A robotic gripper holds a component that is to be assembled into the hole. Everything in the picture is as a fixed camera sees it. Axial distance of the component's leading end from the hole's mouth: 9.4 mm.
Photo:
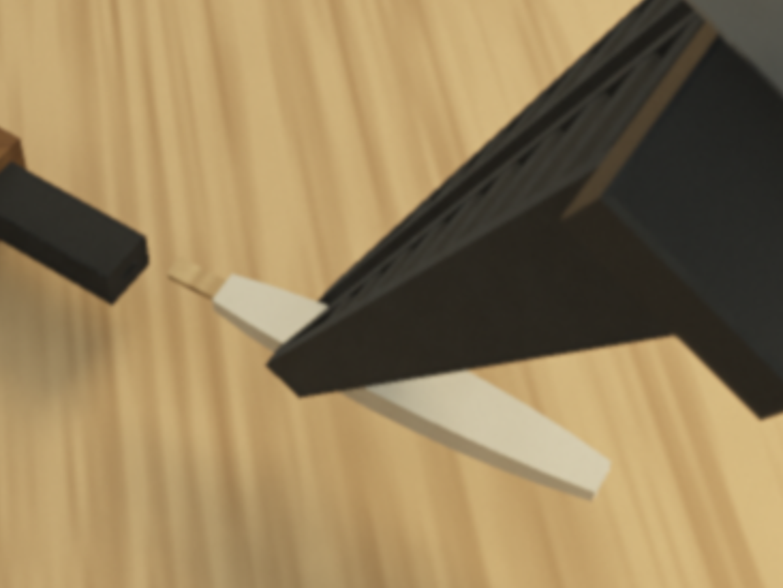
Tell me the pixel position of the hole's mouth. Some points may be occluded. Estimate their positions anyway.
[128, 270]

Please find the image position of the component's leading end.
[173, 267]

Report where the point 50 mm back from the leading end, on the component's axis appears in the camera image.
[463, 412]

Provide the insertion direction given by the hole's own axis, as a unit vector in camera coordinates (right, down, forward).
[-0.83, -0.42, 0.37]

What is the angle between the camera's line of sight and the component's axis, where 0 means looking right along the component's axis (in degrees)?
68 degrees

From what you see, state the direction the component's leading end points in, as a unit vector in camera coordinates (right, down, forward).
[-0.85, -0.39, 0.34]

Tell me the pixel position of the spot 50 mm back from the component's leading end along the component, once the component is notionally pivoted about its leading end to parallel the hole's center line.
[455, 425]

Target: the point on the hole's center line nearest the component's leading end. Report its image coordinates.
[175, 297]

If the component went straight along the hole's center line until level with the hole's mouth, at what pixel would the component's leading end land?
[125, 240]

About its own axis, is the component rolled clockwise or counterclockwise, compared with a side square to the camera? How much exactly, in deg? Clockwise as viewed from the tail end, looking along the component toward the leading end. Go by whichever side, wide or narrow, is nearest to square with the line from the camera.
Can't tell exactly from this view: somewhere between 42 degrees clockwise and 1 degree counterclockwise. A closer look or another angle would help.

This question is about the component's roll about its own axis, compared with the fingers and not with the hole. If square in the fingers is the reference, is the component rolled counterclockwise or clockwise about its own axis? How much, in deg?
Can't tell exactly from this view: probably between 26 degrees clockwise and 17 degrees counterclockwise. I'd look again from closer, or from another side.

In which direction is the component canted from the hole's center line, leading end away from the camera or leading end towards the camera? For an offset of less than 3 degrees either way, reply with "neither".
neither

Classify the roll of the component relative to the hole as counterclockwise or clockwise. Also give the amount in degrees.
Unclear from this view: probably between 27 degrees clockwise and 16 degrees counterclockwise. A closer look or another angle would help.

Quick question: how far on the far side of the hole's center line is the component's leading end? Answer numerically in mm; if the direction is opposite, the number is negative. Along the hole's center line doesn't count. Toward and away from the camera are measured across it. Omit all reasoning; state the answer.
-7

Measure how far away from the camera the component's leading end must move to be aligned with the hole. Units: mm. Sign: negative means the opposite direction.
7

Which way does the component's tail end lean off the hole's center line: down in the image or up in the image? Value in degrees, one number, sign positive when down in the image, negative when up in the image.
-3

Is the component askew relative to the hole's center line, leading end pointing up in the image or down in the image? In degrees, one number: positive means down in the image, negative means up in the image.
3
